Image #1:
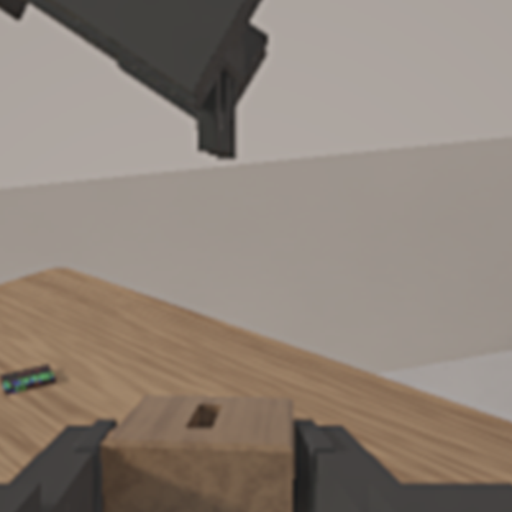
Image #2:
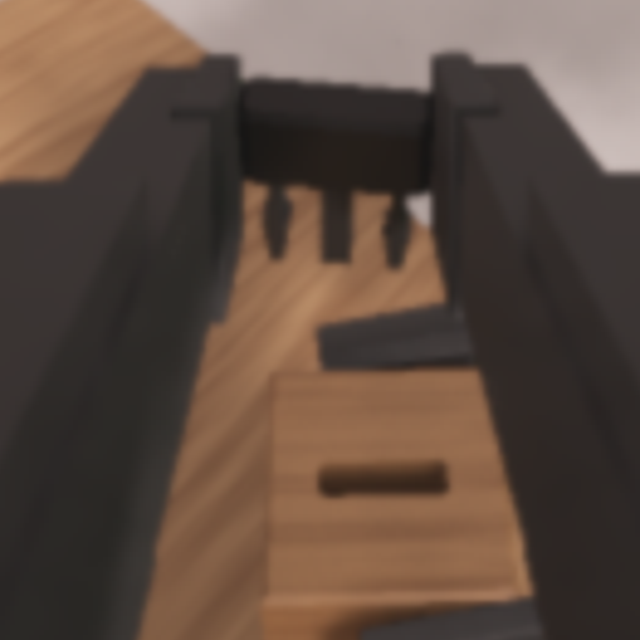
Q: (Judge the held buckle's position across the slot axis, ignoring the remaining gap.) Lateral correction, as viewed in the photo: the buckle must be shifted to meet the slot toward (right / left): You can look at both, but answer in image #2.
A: Right

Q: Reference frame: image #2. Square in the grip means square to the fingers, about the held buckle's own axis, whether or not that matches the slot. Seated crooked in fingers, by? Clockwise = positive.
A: +7°

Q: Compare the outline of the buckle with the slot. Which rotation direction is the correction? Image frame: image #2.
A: Counterclockwise

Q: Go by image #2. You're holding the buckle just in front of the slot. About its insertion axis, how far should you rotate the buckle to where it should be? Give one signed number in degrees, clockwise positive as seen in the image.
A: -7°

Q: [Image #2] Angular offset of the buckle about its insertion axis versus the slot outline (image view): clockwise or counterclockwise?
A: clockwise

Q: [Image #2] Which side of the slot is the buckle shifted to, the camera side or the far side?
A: The far side, 2.5 mm.
